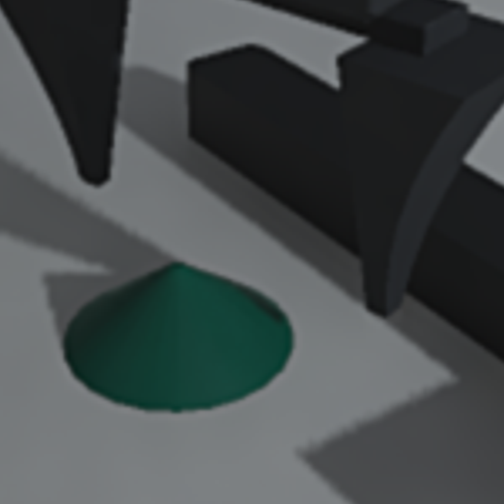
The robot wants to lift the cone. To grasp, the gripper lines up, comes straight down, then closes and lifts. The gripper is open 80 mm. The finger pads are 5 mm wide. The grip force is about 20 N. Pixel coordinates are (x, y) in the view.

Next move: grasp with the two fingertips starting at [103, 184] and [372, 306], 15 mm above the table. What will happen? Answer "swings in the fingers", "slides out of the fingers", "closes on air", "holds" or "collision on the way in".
closes on air
